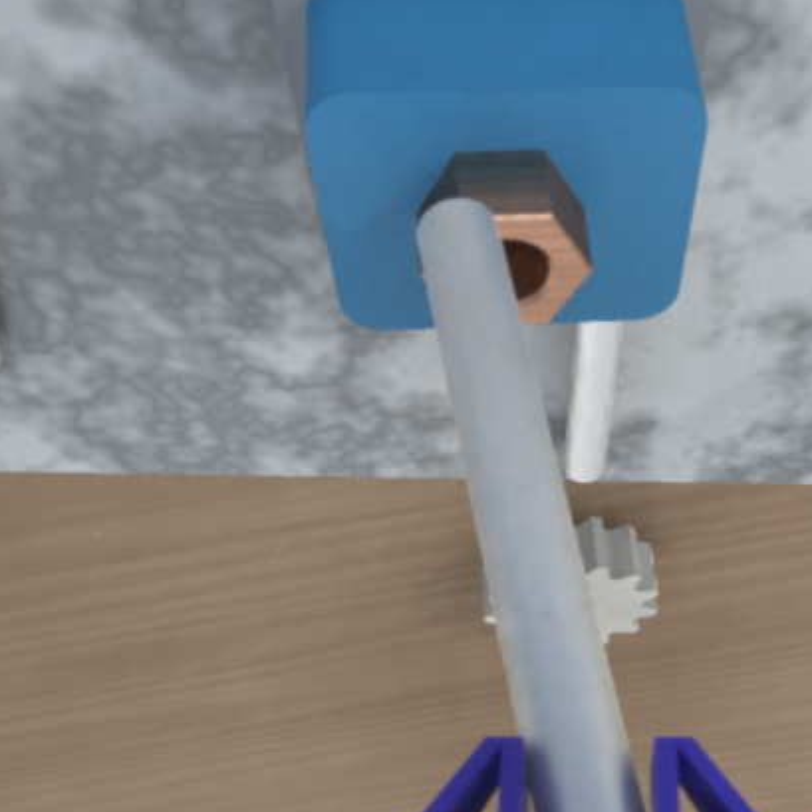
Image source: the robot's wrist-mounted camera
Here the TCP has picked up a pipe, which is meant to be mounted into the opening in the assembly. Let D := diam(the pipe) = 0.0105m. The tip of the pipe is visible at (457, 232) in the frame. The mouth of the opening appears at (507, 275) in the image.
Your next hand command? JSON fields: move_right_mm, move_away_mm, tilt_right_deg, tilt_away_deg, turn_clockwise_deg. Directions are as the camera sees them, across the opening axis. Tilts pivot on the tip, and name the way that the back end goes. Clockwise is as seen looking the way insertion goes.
{"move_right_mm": 6.2, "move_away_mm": 12.2, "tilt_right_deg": -6, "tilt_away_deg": 3, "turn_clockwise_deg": 0}
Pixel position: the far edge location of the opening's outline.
(509, 305)
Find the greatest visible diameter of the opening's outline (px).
86
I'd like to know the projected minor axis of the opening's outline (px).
62
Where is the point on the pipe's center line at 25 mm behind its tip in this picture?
(490, 377)
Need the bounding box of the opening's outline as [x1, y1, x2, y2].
[464, 243, 549, 305]
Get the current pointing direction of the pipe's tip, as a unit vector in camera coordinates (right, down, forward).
[-0.22, -0.86, 0.46]
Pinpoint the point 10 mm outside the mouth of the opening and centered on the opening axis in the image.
(512, 330)
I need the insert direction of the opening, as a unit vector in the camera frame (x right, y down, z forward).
[-0.11, -0.89, 0.43]
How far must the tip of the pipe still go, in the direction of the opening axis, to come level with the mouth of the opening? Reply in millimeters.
3.8 mm
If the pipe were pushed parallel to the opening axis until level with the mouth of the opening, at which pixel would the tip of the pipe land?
(455, 210)
